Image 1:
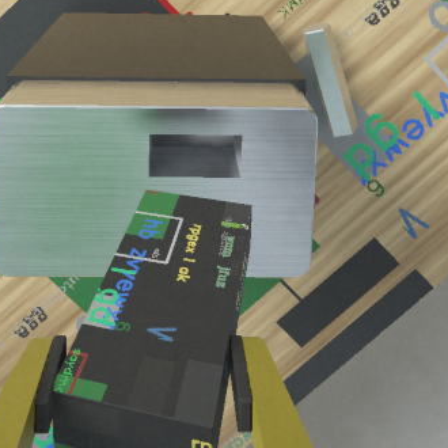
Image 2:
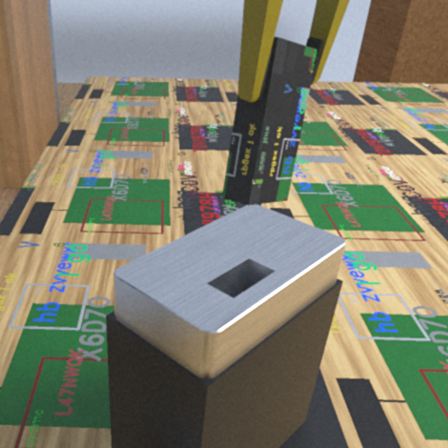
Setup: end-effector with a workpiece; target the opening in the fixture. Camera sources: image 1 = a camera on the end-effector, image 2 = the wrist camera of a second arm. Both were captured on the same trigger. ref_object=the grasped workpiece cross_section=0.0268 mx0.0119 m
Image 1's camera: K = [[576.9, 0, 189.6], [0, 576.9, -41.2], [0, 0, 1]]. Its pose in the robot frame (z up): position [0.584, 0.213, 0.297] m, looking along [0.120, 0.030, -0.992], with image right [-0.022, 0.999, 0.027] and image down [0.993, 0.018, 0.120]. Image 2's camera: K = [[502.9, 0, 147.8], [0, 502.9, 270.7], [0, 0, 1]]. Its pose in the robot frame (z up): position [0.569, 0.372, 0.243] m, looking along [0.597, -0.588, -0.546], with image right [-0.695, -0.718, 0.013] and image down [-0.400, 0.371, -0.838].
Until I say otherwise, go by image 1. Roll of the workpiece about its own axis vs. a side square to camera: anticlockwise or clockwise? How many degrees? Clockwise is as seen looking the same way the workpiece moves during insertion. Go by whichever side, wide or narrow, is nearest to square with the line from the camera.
Anticlockwise, 14°
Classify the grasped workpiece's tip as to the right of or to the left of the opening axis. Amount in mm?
Left, 0.6 mm
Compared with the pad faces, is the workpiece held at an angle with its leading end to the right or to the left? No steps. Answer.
Right
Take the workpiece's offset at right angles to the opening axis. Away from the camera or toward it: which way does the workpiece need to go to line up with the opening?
away
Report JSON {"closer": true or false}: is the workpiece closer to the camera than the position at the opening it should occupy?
{"closer": true}
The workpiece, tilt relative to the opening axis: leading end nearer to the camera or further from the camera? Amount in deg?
Nearer, 5°
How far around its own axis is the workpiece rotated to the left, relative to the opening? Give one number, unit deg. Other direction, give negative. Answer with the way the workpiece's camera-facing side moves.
0
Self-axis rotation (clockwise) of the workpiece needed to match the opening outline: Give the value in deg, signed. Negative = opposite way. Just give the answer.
0
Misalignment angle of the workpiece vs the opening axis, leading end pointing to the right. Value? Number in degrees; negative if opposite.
14
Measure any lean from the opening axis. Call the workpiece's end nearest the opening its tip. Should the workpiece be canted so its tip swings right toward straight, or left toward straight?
Left
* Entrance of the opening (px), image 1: [195, 156]
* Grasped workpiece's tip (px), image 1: [197, 217]
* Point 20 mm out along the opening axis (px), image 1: [197, 189]
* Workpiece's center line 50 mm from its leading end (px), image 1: [137, 410]
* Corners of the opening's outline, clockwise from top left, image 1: [149, 134], [242, 135], [240, 177], [148, 177]
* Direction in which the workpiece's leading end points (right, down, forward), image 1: [0.21, -0.22, 0.95]
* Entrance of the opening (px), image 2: [241, 277]
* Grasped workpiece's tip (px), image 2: [255, 199]
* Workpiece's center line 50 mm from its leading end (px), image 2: [280, 57]
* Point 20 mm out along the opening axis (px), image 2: [247, 235]
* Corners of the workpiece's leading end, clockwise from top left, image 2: [221, 198], [261, 194], [287, 200], [248, 205]
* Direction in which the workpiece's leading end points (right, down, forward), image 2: [-0.11, 0.94, 0.32]
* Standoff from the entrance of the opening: 35.4 mm
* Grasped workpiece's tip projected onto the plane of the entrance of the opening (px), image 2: [244, 277]
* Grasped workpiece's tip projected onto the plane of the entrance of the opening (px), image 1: [193, 153]
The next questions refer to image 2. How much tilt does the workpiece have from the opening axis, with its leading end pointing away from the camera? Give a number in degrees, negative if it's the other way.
-15
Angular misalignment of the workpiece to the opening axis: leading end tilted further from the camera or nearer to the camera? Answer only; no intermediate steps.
Nearer
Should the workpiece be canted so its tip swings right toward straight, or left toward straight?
Right
